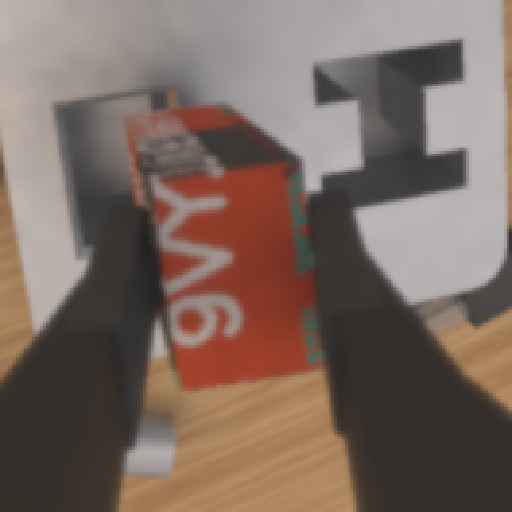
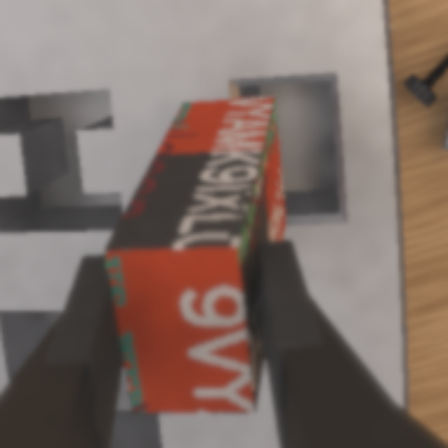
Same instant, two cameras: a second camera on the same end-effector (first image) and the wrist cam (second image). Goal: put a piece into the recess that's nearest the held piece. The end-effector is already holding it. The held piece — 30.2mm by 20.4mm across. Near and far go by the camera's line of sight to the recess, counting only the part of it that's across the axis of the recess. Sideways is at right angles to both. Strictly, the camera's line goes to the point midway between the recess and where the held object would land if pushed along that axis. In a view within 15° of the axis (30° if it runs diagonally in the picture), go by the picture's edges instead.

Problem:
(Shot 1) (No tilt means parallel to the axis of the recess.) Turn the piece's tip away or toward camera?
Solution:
toward
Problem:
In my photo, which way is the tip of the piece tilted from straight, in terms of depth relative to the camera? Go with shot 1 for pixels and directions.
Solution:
Away from the camera
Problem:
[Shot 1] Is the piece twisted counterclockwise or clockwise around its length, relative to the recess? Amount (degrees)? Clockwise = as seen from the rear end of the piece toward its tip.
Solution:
clockwise, 1 degree
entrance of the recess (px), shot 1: (125, 174)
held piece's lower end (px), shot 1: (183, 183)
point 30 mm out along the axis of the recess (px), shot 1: (147, 229)
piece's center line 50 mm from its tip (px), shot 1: (216, 240)
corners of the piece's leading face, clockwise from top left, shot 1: (124, 115), (225, 102), (242, 248), (142, 262)
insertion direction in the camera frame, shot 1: [-0.23, -0.22, 0.95]
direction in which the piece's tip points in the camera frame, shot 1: [-0.14, -0.05, 0.99]
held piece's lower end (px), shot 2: (235, 163)
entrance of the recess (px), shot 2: (288, 151)
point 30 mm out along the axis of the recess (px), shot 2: (267, 178)
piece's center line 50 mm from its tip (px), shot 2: (203, 266)
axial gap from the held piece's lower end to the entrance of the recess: 10.9 mm
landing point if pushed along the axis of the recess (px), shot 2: (244, 154)
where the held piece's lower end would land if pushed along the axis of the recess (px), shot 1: (174, 165)
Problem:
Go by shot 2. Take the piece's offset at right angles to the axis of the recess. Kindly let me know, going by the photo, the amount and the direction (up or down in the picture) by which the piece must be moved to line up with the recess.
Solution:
Up, 1.1 mm
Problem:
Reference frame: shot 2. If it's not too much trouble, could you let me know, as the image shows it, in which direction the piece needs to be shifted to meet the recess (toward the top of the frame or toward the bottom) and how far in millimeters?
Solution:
Toward the top of the frame, 1.1 mm
